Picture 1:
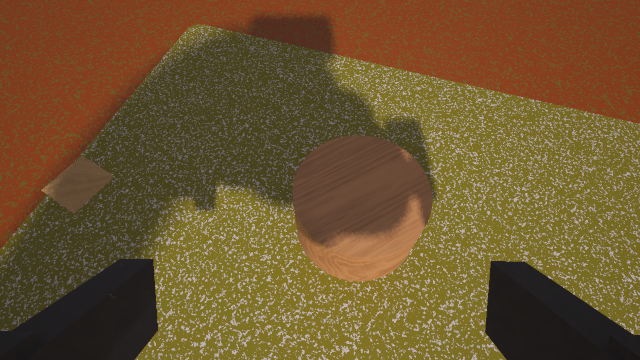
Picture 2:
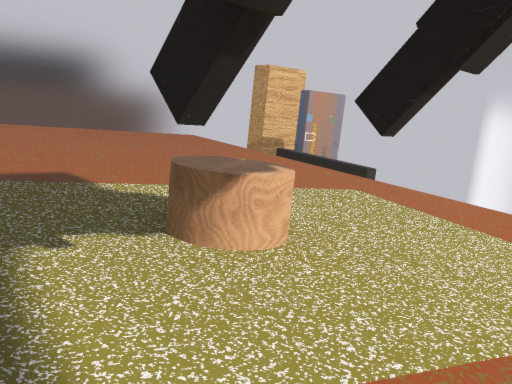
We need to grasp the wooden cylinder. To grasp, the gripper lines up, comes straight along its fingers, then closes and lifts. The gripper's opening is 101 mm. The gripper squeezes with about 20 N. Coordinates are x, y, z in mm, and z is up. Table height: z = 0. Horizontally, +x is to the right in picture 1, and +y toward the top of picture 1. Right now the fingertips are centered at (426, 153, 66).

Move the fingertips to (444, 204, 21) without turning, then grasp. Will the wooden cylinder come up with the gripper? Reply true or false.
true

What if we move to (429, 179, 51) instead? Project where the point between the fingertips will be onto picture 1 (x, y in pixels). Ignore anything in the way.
(328, 235)

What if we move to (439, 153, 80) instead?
(368, 282)

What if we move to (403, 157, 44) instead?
(258, 298)

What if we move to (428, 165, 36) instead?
(327, 283)

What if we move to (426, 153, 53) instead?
(321, 304)
